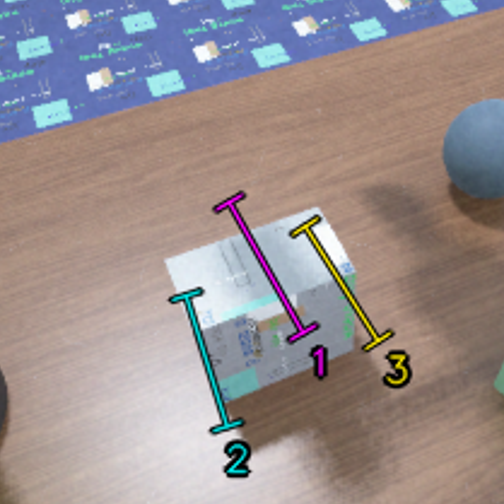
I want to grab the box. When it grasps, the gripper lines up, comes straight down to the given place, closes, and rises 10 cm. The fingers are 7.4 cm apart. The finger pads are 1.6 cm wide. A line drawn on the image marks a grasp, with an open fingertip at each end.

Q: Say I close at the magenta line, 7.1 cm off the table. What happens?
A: The fingers miss it, and close on air.
